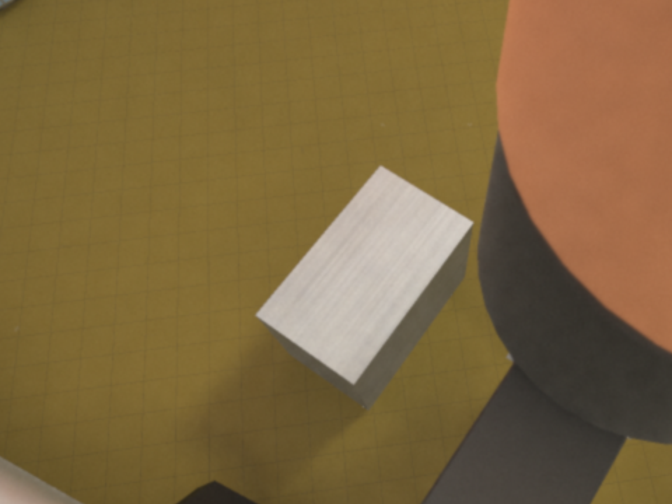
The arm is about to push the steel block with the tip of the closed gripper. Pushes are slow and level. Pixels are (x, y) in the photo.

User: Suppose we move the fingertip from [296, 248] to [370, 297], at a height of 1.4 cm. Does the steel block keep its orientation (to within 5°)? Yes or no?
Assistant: Yes
